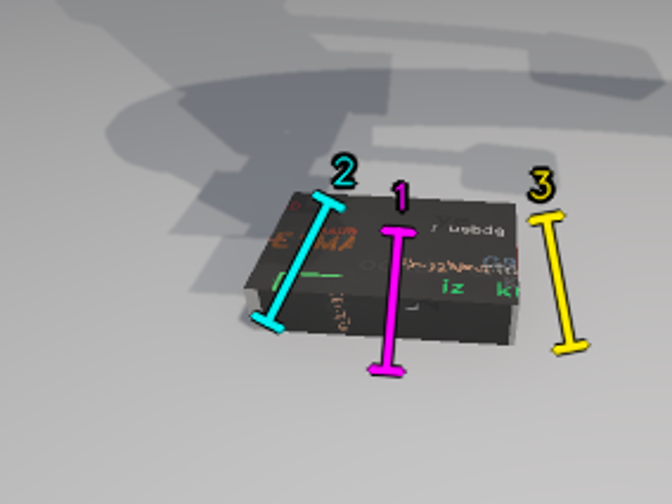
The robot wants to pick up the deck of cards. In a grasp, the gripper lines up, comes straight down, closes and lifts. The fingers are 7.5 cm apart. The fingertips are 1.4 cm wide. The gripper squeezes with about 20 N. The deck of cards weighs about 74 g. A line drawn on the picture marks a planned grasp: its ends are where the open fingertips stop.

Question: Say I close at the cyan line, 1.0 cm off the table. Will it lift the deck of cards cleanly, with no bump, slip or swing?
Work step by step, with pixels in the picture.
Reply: Open fingertips: (267, 322) and (328, 201)
Way in: clear.
The fingers overlap it by 0.7 cm from their tips.
Width at the pads: 6.1 cm
Once gripped, the pads press on it head-on.
Weight: about 74 g
Center of mass: (394, 261), 3.3 cm horizontally from the middle of where it's gripped
The pads can hold that.
Answer: Yes.
